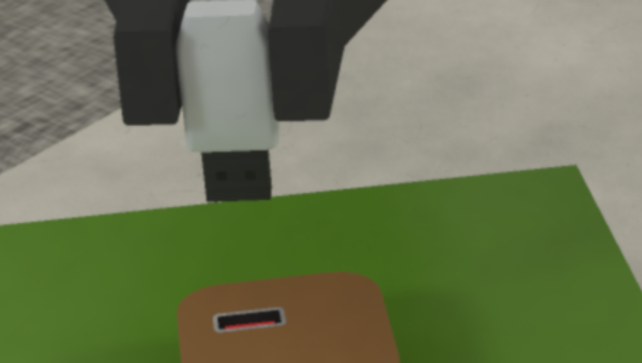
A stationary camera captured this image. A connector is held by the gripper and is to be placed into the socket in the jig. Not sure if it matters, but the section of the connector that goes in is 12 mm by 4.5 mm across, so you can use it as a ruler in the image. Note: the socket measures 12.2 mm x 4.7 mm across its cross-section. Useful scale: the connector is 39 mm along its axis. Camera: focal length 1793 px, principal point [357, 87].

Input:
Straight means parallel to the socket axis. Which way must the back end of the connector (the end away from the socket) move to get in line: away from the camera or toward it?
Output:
Away from the camera
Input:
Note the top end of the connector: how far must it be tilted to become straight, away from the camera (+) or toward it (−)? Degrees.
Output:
2°
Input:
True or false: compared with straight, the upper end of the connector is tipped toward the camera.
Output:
True
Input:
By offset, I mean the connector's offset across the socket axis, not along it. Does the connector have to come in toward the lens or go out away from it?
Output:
out
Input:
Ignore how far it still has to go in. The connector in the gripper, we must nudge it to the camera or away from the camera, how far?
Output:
Away from the camera, 2 mm.
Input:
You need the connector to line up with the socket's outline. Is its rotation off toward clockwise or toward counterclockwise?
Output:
It's off toward clockwise.
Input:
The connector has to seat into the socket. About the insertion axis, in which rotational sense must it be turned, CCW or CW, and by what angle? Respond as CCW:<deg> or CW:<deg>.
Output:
CCW:9
